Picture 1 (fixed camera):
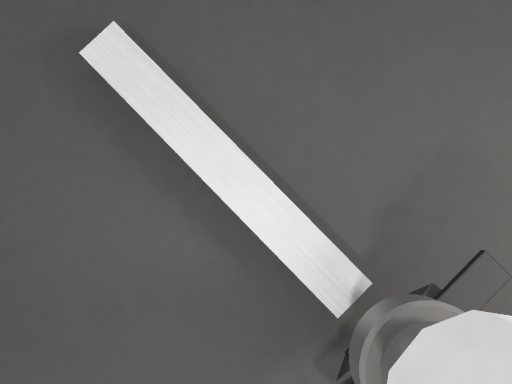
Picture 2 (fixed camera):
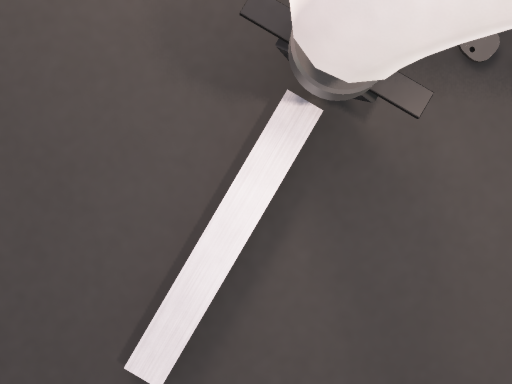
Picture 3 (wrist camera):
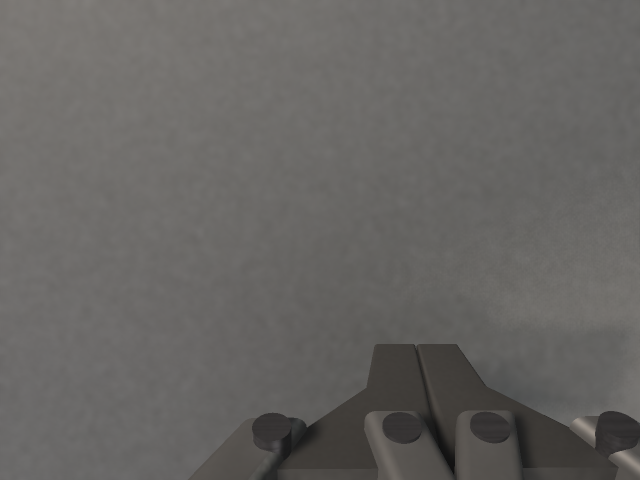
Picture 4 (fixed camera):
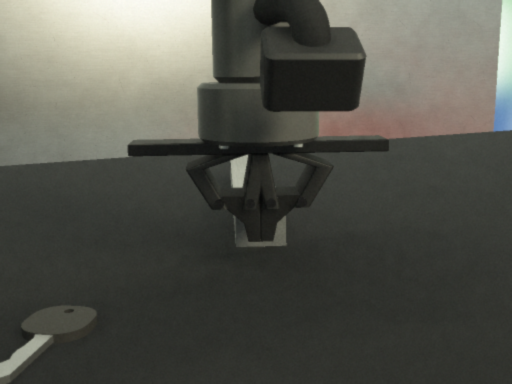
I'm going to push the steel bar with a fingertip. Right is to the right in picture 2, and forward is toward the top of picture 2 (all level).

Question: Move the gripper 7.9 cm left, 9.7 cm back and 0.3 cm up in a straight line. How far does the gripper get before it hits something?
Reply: About 1.6 cm
